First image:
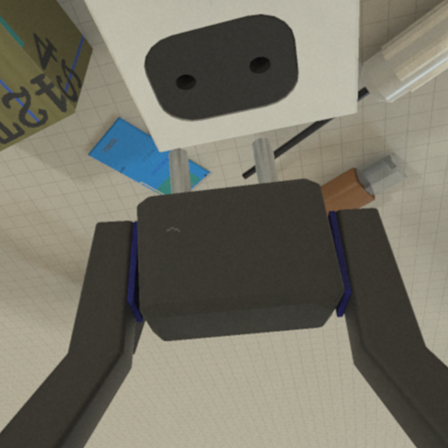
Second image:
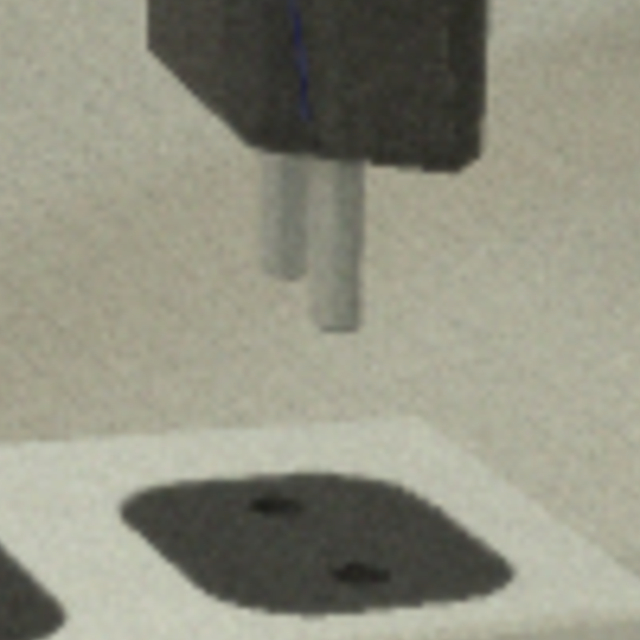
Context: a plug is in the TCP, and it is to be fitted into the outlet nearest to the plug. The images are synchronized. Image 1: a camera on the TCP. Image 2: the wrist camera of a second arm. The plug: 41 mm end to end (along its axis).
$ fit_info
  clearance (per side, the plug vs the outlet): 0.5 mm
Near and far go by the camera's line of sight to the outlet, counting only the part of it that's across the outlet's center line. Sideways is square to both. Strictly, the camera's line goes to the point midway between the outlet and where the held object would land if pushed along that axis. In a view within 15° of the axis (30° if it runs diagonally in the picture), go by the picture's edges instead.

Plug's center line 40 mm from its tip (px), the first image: (241, 318)
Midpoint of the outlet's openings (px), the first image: (222, 73)
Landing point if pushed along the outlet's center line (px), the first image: (214, 75)
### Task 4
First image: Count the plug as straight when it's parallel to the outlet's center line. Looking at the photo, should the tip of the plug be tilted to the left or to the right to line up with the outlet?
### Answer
To the right.
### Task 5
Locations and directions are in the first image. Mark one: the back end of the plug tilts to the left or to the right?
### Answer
right
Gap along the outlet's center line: 23.7 mm
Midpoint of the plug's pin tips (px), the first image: (219, 147)
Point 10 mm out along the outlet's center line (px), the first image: (224, 102)
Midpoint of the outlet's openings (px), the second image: (317, 539)
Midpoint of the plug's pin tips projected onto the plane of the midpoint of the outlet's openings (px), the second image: (324, 547)
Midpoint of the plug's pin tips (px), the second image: (308, 301)
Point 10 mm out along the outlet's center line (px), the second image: (311, 439)
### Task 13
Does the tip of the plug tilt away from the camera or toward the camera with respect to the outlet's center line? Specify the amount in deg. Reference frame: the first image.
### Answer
Toward, 5°
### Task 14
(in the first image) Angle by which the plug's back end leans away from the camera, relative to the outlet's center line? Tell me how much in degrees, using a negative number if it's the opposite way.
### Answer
5
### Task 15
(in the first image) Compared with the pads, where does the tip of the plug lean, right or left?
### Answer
Left
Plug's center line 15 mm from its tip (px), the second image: (311, 132)
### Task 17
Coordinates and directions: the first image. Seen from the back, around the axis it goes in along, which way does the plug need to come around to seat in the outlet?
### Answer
Counterclockwise
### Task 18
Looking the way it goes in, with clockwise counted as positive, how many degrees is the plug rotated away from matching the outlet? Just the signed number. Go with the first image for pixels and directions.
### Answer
+9
